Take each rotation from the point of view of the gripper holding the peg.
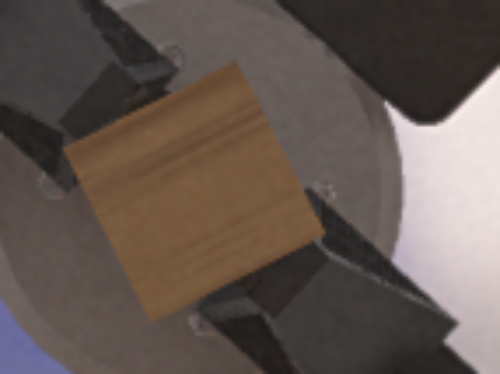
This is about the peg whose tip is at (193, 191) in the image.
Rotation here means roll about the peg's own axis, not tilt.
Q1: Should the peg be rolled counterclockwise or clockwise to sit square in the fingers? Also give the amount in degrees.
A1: Clockwise, 21°
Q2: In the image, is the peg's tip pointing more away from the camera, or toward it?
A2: Toward
